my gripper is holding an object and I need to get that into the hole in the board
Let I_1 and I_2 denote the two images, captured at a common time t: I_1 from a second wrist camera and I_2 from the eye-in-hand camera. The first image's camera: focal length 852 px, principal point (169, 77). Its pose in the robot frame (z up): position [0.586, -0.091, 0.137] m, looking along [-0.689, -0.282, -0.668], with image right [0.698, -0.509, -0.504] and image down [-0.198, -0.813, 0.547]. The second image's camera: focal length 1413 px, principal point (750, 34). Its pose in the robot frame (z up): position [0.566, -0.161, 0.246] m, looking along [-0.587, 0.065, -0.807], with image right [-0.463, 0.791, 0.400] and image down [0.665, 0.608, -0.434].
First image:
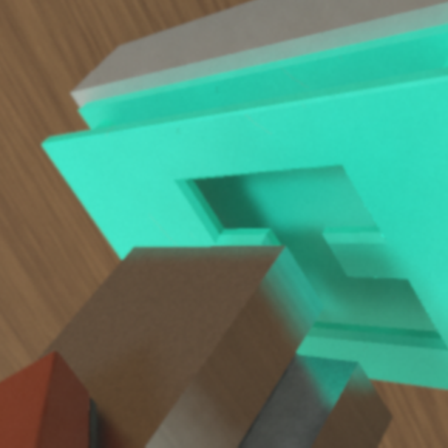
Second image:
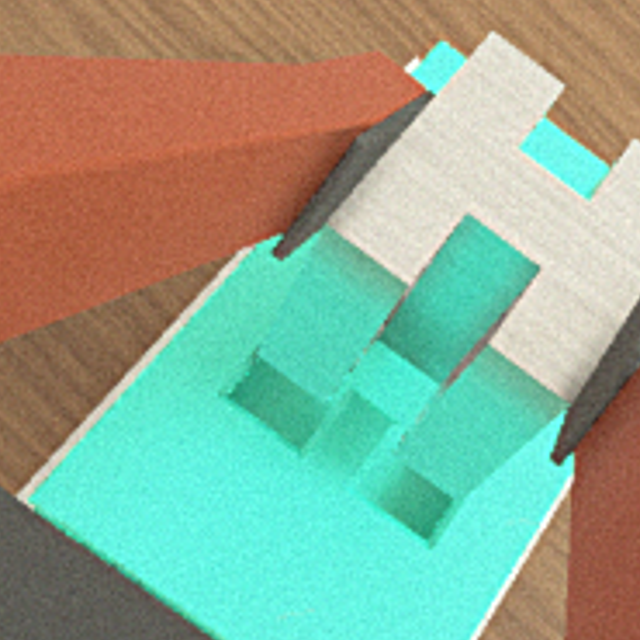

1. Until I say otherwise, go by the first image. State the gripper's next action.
Shift the object 0.6 mm toward the camera. Then push it straight in.
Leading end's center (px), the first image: (256, 326)
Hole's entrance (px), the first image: (303, 259)
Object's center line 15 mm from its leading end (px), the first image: (197, 413)
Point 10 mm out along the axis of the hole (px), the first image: (269, 309)
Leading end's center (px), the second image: (430, 332)
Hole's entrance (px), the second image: (402, 370)
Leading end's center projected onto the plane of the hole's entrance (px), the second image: (403, 366)
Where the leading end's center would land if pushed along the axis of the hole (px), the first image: (300, 260)
